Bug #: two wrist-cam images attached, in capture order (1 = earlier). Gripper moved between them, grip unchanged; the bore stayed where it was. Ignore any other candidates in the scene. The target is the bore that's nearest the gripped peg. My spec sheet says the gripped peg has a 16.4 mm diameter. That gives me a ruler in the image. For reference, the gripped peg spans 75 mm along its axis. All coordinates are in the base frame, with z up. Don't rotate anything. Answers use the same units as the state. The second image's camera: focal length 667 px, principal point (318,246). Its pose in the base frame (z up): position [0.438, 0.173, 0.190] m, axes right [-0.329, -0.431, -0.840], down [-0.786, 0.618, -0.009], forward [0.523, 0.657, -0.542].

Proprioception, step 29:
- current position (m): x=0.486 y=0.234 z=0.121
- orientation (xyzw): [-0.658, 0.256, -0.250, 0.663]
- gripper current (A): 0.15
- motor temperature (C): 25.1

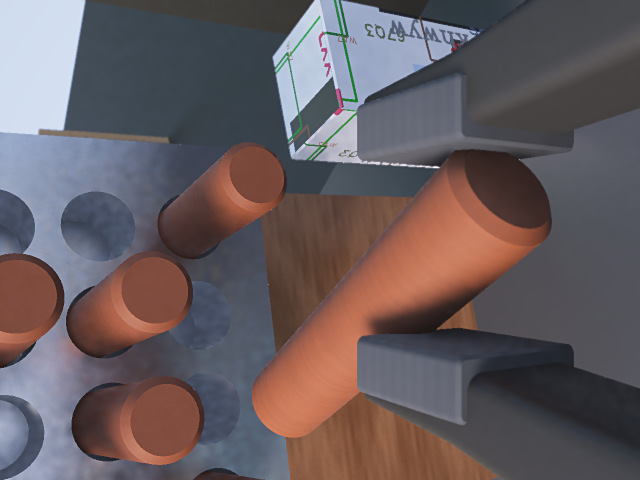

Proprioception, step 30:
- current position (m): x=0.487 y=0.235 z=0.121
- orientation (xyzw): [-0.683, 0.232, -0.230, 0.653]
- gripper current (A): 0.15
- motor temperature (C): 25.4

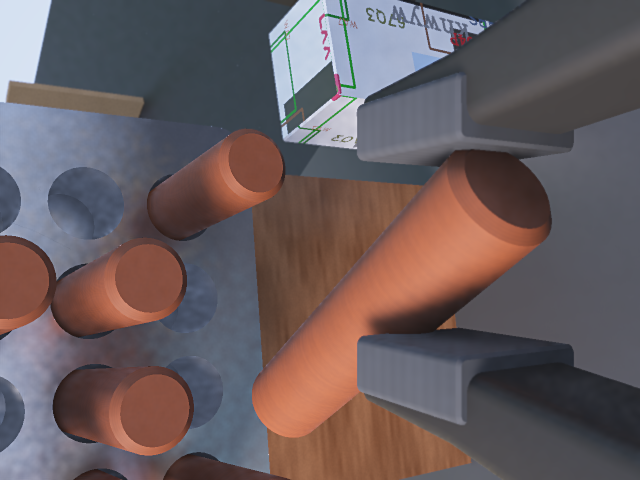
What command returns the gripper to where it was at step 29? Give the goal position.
x=0.486 y=0.234 z=0.121
